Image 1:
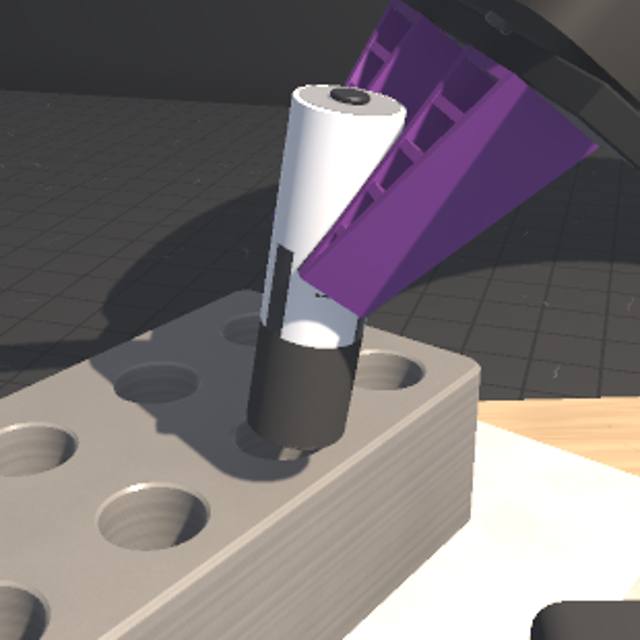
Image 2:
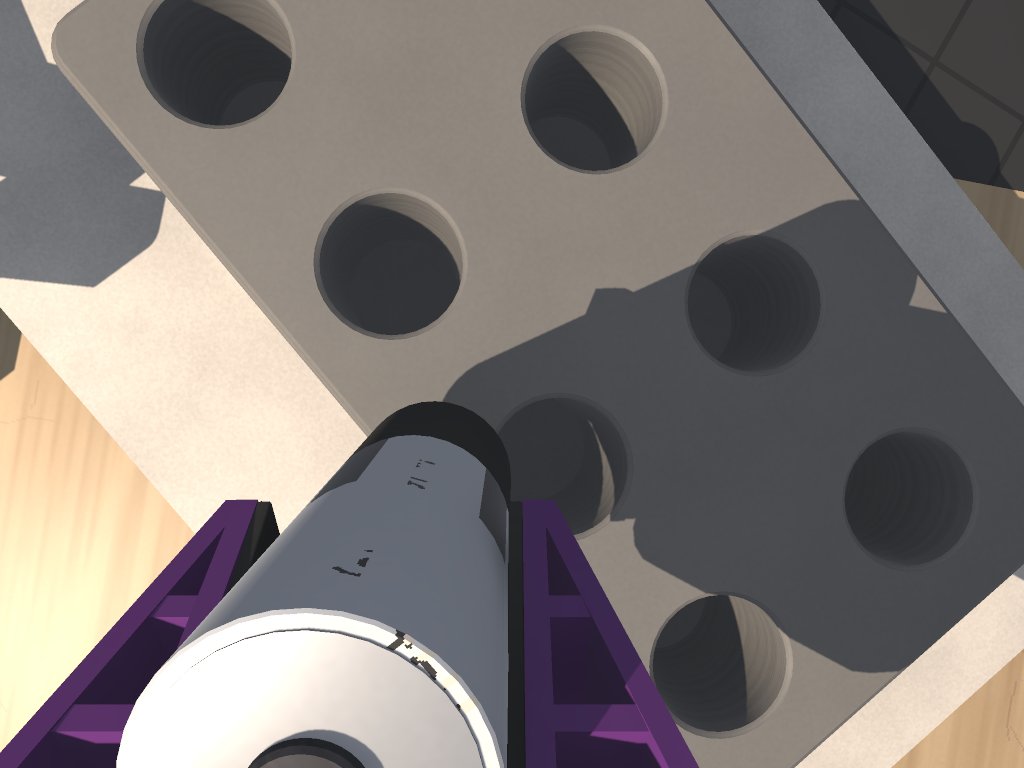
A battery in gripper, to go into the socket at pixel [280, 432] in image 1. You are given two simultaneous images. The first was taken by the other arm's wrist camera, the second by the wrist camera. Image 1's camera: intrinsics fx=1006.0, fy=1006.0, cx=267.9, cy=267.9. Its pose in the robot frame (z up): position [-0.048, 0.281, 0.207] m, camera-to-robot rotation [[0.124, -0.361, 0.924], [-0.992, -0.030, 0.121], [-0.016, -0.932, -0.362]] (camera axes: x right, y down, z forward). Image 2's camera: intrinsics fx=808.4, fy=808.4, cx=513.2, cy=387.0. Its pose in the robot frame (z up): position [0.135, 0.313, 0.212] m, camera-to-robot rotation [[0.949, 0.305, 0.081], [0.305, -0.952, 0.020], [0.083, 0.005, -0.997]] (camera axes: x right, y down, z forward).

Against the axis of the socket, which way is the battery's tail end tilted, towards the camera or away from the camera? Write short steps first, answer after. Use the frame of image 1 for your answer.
If it were straight, the battery would be seen about 60° from end-on
It's seen about 57° from end-on
Its tail end leans 60 - 57 = 3° towards the camera, so its tip points away from the camera
So: towards
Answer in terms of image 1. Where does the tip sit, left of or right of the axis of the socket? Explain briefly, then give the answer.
Tip at [295, 422], socket at [280, 432]
Gap along the axis ≈ 13.8 mm
Pushed straight in, it lands at [295, 478]
Its miss has a component of 14.5 px right
Scale that way ≈ 4.45 px/mm
Offset = 14.5 / 4.45 = 3.3 mm
So: right
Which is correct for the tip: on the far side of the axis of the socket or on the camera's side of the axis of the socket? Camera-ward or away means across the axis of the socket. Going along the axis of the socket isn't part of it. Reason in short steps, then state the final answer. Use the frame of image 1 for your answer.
Tip at [295, 422], socket at [280, 432]
Gap along the axis ≈ 13.8 mm
Pushed straight in, it lands at [295, 478]
Its miss has a component of 45.4 px towards the camera
Scale that way ≈ 2.38 px/mm
Offset = 45.4 / 2.38 = 19.1 mm
So: camera's side
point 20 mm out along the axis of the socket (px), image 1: [279, 355]
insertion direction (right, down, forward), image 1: [0.02, 0.93, 0.36]
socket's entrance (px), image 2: [559, 467]
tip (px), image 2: [435, 475]
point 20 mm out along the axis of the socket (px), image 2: [580, 483]
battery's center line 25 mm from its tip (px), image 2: [413, 532]
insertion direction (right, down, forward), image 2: [-0.08, -0.01, 1.00]
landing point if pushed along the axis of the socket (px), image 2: [436, 465]
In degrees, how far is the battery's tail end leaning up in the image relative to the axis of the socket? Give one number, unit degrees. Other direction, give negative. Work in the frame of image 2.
-8
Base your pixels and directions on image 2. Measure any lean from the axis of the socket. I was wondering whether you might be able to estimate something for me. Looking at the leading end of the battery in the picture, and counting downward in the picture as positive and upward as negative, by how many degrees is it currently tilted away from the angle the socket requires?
-8°
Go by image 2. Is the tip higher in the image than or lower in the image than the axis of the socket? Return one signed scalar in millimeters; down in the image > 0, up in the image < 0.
-0.6
